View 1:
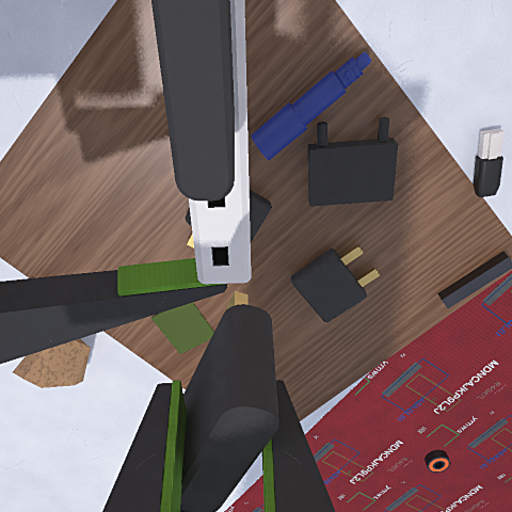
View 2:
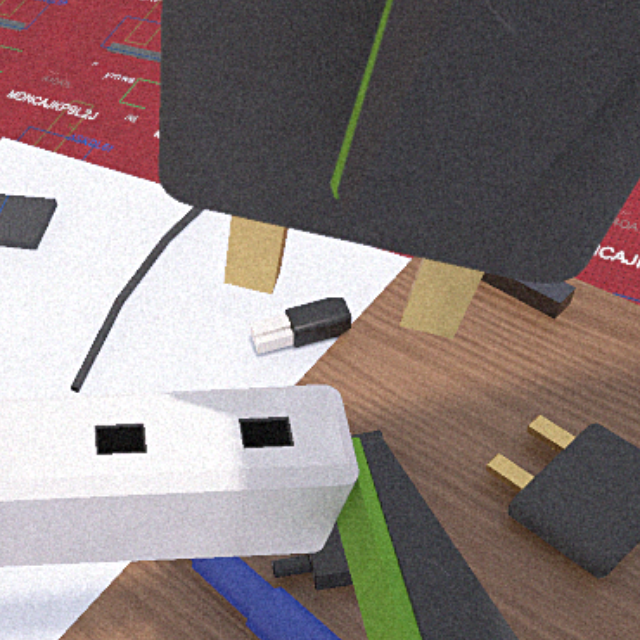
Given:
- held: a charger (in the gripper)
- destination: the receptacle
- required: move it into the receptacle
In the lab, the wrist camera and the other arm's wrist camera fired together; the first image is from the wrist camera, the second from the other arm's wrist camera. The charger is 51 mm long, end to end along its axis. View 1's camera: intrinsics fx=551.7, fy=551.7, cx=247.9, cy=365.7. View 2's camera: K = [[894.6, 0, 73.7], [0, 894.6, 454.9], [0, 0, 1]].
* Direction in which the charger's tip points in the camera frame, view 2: [0.07, 0.52, 0.85]
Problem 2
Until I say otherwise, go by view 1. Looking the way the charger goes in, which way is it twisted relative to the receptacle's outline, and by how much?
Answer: Clockwise, 23.8°
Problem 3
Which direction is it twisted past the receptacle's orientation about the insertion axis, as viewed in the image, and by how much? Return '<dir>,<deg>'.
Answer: clockwise,23.8
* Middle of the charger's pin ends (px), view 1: (223, 326)
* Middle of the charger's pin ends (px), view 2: (337, 300)
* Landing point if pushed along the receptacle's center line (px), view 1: (224, 267)
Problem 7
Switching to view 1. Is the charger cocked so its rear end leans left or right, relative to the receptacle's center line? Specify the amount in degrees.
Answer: 0.2° left
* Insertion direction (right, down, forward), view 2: [0.02, 0.52, 0.85]
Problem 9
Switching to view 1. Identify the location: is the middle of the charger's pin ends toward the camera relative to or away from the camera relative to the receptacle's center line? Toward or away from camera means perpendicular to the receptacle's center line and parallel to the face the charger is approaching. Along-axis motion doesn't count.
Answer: Away
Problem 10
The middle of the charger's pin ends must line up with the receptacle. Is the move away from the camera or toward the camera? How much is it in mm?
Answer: 15.5 mm toward
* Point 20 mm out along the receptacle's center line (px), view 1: (216, 268)
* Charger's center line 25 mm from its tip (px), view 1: (222, 388)
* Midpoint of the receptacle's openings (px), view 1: (218, 227)
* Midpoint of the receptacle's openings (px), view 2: (193, 435)
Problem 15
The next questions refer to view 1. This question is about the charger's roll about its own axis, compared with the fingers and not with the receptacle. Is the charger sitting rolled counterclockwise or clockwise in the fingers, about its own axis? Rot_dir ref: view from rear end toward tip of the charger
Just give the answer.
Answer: Clockwise
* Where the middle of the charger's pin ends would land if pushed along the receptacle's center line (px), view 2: (295, 424)
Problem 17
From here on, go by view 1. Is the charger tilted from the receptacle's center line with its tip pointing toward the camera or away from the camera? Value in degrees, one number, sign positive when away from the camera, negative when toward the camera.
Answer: 2.4
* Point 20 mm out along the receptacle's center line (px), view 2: (207, 353)
